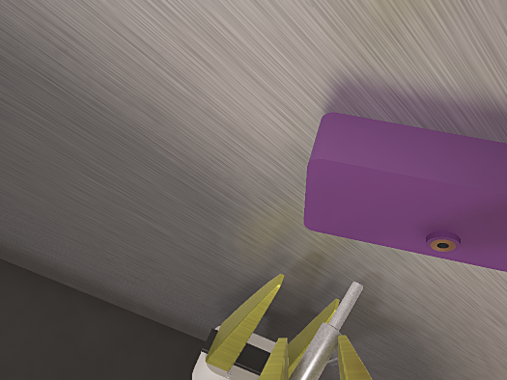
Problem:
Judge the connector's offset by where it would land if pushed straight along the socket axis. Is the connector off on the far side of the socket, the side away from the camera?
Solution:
No

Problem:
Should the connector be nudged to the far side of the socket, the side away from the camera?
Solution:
Yes

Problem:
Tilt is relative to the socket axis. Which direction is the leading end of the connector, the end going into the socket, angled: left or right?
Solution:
right

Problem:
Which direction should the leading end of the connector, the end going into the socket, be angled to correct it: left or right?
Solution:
left

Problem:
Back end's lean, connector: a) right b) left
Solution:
b

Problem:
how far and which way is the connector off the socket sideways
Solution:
29 mm left

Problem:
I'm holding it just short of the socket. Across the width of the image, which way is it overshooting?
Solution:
To the left.
